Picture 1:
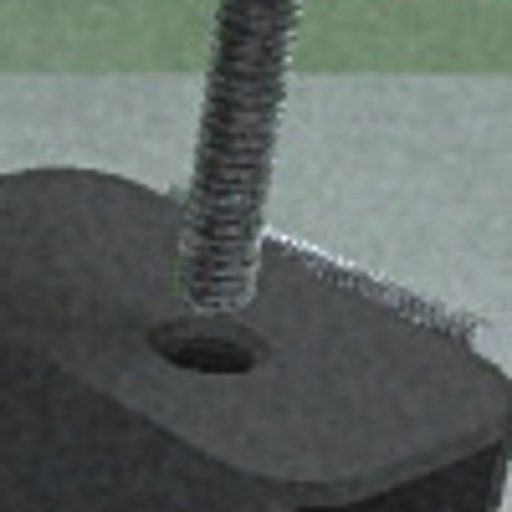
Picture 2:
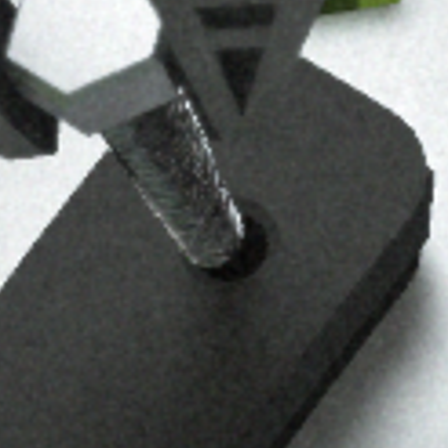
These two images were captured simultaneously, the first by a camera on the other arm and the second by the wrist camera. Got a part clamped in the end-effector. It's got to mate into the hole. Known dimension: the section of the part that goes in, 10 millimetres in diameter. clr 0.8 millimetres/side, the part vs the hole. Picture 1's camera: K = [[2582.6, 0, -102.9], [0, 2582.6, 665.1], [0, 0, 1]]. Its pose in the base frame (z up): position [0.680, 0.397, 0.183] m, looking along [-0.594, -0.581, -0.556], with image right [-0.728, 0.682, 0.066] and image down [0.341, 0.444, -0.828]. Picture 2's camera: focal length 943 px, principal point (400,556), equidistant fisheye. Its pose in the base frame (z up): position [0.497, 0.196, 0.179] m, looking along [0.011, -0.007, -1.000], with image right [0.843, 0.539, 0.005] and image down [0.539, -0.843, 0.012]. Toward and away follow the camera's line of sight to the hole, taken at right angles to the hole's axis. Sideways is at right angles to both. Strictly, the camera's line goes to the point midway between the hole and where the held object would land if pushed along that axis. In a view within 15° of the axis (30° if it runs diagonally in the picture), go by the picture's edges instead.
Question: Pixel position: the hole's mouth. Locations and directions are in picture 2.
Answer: (229,243)
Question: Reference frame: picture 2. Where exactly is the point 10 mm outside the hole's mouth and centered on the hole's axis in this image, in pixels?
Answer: (218,221)
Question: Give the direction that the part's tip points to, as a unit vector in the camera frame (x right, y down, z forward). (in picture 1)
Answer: [-0.08, 0.83, 0.56]
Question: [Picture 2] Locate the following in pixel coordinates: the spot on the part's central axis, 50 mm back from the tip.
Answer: (120,76)
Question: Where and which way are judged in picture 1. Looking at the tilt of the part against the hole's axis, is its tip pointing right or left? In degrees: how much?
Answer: Left, 1°
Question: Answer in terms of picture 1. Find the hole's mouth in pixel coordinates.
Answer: (209,345)
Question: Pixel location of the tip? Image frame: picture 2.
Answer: (212,236)
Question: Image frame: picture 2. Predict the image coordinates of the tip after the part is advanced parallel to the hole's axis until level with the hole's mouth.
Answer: (218,247)
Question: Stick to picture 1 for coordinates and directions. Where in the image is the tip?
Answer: (212,297)
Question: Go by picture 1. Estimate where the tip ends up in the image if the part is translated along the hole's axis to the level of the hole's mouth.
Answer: (206,338)
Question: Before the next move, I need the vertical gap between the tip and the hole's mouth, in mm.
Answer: 5.6 mm
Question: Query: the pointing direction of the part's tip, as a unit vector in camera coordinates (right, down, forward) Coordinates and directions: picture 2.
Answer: [-0.01, 0.00, 1.00]
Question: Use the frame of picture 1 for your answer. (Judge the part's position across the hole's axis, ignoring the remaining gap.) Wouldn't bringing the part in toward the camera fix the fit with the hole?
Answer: Yes
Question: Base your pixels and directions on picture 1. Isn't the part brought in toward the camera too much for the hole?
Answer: No
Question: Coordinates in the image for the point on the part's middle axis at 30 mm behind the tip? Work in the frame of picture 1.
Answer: (249,62)
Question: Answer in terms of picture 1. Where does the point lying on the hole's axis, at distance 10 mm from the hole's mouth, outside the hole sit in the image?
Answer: (220,270)
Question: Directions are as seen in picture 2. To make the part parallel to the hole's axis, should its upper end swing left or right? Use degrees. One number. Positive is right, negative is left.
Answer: 0
